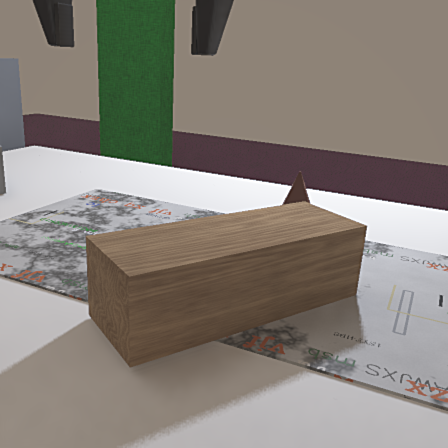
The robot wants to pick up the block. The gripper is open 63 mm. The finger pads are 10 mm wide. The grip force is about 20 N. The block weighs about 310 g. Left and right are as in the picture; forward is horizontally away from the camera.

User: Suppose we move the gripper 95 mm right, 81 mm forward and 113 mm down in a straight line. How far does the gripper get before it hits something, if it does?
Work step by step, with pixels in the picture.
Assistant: Path of the gripper's tip: [128, 50] to [297, 240]
Height above the table: 152 mm to 40 mm
After 151 mm, a finger hits the block at [234, 220].
Answer: About 151 mm
